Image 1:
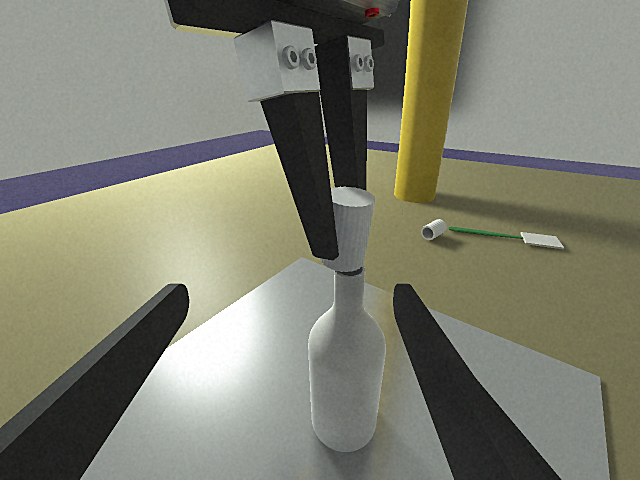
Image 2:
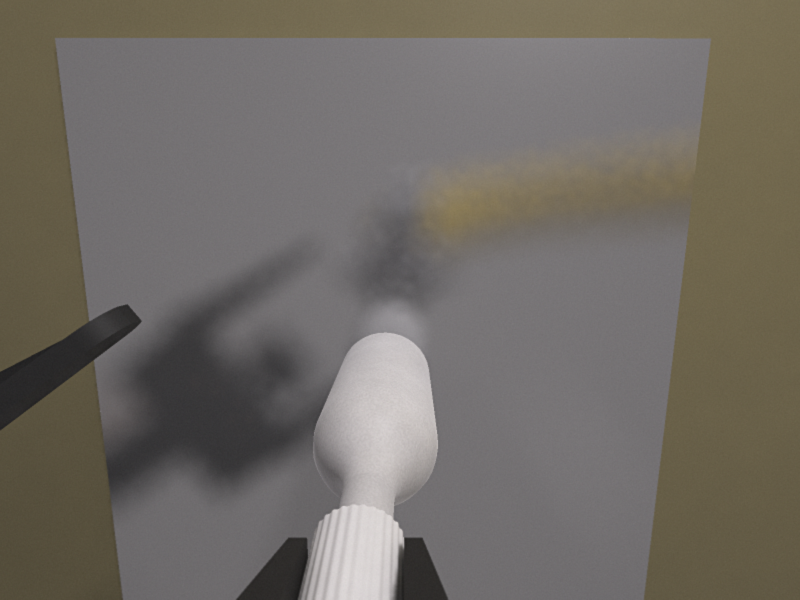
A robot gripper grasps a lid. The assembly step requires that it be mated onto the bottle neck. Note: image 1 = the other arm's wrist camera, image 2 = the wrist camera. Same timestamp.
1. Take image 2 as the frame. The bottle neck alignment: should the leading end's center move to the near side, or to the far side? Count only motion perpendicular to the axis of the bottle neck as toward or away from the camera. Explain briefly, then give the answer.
Image 2: leading end at [358, 542], bottle neck at [361, 547]
Image 1: leading end at [341, 258], bottle neck at [349, 268]
Let g be the gap along the axis, d the offset away from image 2's camera, and s the offset to the right in image 2
s ≈ -0.6 mm
In image 2 it looks -0.9 mm out along the axis: 0.63 g + 0.78 d = -0.9
In image 1 it looks 4.2 mm out along the axis: 0.83 g - 0.35 d + 0.44 s = 4.2
Solving: g = 3.6 mm, d = -4.1 mm
Final answer: far side

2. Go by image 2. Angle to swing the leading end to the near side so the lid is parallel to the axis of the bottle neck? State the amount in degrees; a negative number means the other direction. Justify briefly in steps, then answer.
If it were straight, the lid would be seen about 38° from end-on
It's seen about 44° from end-on
Its rear end leans 44 - 38 = 6° to the far side, so its leading end points to the near side
Final answer: -6
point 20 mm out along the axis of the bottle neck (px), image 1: [351, 227]
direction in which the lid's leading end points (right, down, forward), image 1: [-0.07, 0.85, 0.52]
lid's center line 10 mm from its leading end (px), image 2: [354, 583]
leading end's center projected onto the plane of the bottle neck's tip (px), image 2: [360, 531]
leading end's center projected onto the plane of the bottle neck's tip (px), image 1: [341, 265]

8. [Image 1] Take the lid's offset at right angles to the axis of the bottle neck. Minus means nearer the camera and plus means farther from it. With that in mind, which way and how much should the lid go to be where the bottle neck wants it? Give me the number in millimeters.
-2.1 mm

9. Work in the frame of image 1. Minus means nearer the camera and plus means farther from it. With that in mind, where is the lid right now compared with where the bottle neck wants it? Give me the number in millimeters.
+2.1 mm
